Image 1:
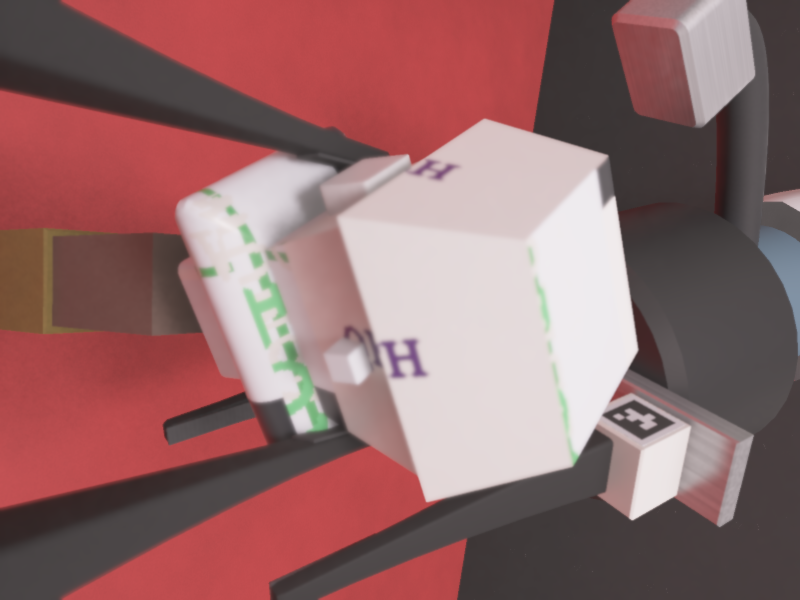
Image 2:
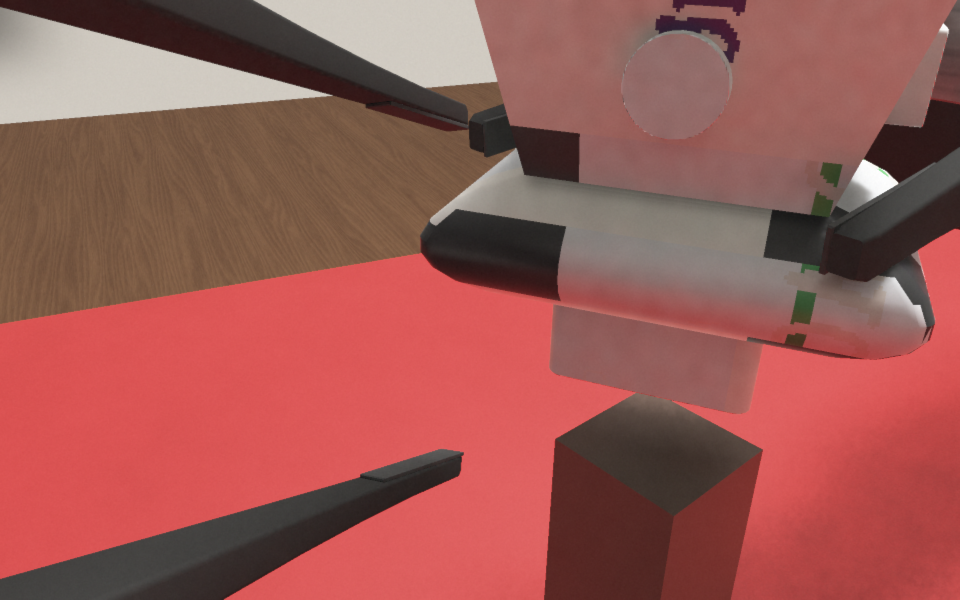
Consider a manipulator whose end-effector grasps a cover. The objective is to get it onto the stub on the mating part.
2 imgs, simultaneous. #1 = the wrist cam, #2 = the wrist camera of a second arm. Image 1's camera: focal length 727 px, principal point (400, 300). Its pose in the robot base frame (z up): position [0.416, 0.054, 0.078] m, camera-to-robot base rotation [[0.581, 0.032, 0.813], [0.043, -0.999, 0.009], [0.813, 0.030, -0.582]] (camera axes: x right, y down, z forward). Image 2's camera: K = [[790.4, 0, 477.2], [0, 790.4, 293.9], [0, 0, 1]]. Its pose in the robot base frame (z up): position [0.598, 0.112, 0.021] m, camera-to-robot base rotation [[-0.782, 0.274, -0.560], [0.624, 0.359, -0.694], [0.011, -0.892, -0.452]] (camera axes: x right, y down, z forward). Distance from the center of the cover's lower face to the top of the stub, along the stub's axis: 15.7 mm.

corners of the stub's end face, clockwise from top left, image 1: (152, 232), (232, 238), (231, 331), (151, 335)

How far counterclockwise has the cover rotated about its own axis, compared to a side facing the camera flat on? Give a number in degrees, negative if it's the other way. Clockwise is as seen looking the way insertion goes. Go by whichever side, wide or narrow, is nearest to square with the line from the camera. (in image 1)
29.0
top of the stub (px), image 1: (194, 284)

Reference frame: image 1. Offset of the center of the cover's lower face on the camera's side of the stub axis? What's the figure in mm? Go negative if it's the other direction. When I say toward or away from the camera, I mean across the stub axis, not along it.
-0.1
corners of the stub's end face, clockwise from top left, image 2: (554, 438), (645, 386), (763, 449), (673, 516)
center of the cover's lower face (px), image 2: (660, 347)
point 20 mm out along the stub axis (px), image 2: (675, 324)
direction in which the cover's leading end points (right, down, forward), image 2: [-0.02, 0.89, 0.46]

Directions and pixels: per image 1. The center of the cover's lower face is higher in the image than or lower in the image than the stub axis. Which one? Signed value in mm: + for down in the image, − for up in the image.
1.8

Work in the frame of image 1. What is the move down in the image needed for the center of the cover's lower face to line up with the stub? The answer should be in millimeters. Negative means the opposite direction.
-1.8

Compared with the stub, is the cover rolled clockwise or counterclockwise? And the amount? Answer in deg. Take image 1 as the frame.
27.5 deg counterclockwise
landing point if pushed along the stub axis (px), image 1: (194, 292)
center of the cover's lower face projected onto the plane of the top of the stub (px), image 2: (648, 438)

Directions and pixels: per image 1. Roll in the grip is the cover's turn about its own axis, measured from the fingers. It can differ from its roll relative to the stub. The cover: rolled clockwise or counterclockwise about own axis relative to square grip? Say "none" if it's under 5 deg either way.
counterclockwise

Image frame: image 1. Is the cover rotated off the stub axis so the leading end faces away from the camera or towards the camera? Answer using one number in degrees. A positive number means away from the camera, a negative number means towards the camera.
0.0
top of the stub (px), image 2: (658, 444)
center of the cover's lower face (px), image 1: (243, 294)

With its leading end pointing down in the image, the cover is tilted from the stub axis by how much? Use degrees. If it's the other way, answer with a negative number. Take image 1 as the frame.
0.4
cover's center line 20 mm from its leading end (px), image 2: (679, 211)

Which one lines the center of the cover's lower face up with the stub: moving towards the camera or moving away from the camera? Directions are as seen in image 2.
towards

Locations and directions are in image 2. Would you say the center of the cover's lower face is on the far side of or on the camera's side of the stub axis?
far side
